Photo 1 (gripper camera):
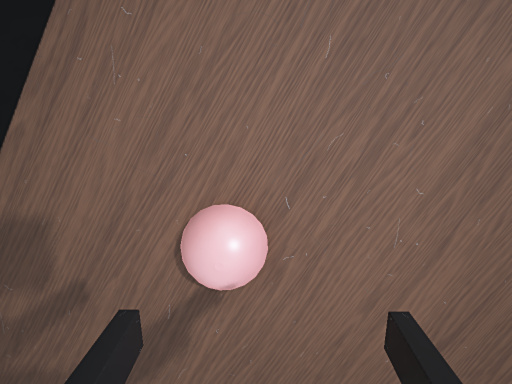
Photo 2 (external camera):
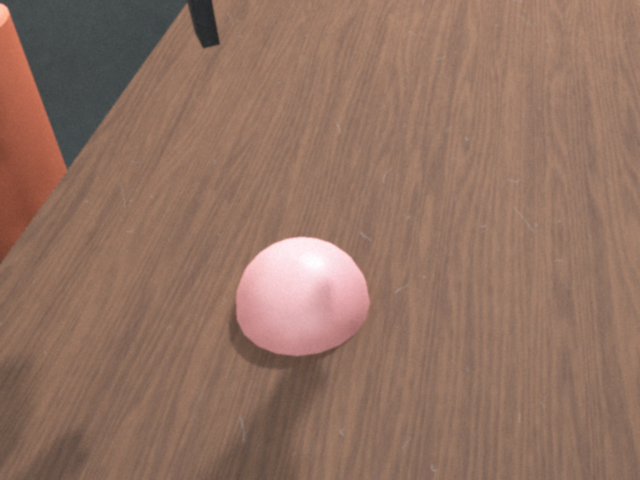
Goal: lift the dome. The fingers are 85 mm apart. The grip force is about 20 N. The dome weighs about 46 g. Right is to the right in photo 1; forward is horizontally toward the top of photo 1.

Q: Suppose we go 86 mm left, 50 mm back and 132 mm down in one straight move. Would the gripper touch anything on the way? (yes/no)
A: yes
